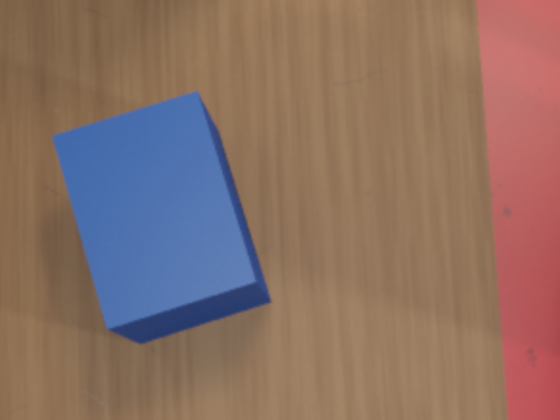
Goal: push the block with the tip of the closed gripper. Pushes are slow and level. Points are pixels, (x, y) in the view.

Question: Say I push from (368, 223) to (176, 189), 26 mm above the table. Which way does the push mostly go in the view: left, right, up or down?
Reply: left

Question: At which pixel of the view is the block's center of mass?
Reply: (167, 223)

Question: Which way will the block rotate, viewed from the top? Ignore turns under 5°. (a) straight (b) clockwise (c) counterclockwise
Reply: c
